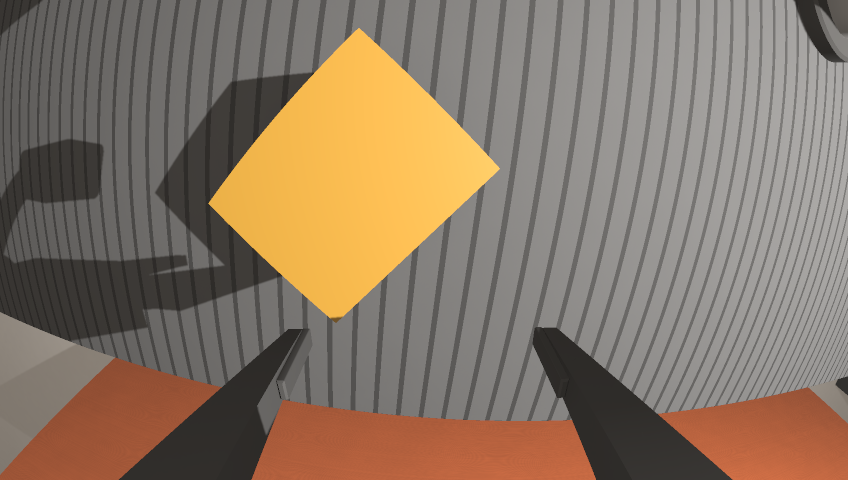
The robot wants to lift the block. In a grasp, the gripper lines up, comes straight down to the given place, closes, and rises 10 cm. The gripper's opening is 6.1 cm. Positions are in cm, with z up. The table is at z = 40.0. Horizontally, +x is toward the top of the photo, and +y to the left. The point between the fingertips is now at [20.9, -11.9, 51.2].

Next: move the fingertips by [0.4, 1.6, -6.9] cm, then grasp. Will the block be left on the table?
Yes

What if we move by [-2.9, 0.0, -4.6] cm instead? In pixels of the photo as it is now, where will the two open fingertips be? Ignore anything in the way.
[348, 340] and [496, 339]

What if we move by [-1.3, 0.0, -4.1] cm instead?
[342, 311] and [502, 310]

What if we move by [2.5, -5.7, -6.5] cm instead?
[485, 199] and [618, 201]

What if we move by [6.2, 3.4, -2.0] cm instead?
[211, 114] and [410, 100]

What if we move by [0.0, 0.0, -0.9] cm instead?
[319, 320] and [525, 319]

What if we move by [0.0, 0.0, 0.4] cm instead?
[308, 344] and [536, 342]

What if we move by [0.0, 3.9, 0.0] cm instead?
[193, 328] and [391, 338]

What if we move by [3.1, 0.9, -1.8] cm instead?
[288, 211] and [495, 209]
